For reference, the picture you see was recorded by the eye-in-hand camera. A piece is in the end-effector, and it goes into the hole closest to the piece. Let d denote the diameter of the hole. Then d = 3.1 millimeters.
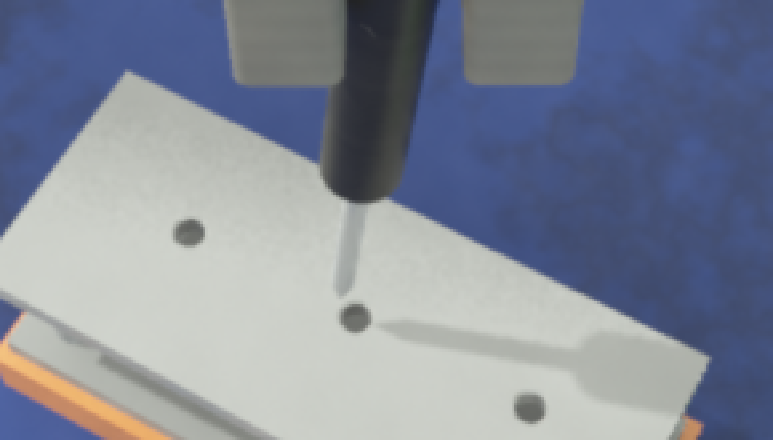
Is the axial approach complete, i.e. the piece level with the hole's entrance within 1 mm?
No

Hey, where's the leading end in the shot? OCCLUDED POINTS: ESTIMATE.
(340, 297)

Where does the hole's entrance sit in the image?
(355, 316)

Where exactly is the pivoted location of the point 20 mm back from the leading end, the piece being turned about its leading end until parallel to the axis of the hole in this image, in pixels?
(332, 197)

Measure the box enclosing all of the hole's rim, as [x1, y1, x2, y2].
[340, 302, 371, 331]

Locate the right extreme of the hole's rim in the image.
(371, 315)

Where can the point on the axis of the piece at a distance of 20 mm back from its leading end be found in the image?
(356, 195)

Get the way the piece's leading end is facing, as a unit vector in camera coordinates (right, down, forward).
[-0.10, 0.51, 0.86]

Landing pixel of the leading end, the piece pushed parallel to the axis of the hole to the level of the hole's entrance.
(341, 316)

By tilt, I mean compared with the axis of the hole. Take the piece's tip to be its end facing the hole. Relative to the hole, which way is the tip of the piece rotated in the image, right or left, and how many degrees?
Left, 6.1 degrees

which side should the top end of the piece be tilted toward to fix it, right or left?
left

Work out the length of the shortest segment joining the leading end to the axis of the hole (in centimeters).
0.14 cm

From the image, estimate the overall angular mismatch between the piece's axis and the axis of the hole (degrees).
6.1 degrees
